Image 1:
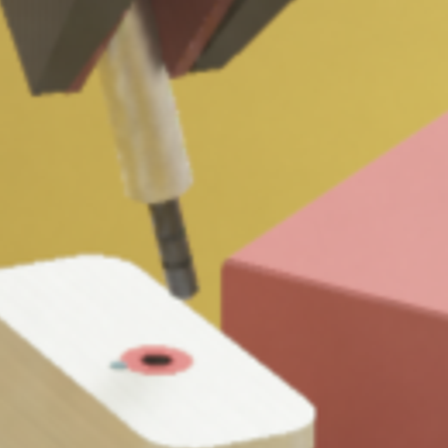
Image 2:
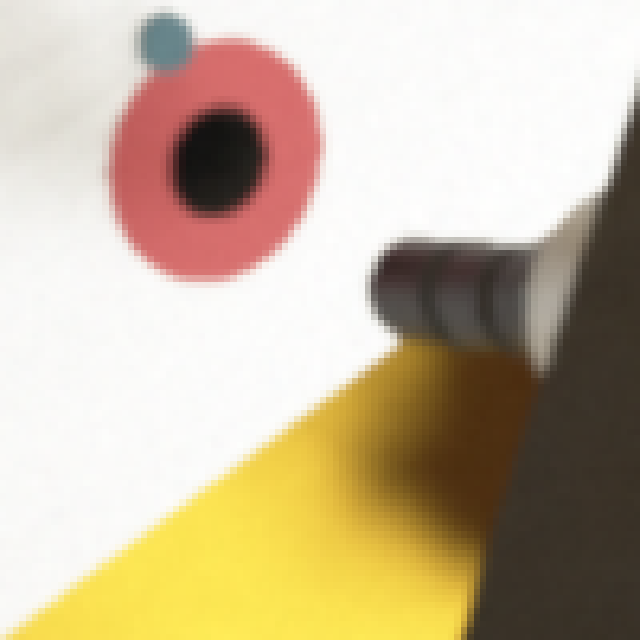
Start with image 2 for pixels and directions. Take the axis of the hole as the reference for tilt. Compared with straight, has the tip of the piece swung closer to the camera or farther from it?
farther

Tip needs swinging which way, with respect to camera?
Toward the camera.

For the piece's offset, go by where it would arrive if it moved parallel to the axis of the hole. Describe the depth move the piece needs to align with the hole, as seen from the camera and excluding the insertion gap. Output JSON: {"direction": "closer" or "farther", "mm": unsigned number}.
{"direction": "closer", "mm": 4.1}

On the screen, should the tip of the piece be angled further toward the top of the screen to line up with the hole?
Yes

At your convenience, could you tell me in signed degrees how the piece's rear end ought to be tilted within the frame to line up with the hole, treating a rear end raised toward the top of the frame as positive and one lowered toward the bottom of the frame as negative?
-9°

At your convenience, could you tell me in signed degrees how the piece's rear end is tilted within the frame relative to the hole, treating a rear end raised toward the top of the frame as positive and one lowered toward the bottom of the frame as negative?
+9°

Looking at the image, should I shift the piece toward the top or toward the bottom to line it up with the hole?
Shift it toward the top of the image.
